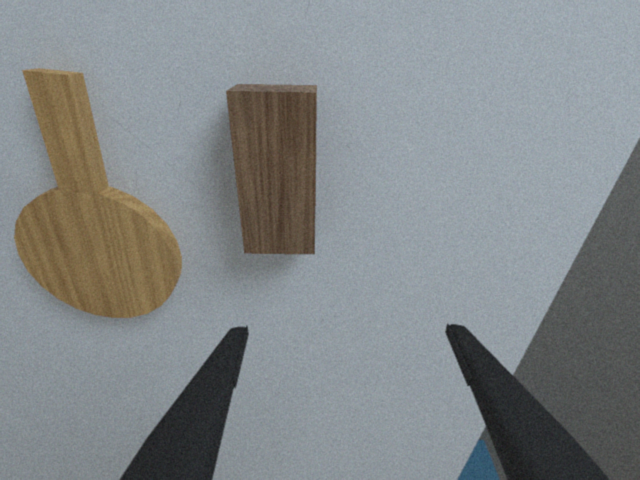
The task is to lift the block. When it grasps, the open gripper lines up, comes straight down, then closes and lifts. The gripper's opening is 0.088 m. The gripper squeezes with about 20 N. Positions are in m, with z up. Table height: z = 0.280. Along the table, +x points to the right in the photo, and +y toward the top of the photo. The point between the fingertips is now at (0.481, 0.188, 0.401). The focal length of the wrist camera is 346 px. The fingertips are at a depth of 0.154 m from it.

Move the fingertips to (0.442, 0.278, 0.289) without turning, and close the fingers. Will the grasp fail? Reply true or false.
true

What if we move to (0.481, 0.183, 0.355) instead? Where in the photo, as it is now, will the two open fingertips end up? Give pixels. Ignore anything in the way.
(263, 276) and (418, 274)

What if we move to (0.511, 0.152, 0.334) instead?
(318, 294) and (451, 293)

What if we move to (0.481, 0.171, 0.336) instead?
(269, 274) and (409, 272)

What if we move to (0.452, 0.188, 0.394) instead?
(190, 318) and (380, 316)
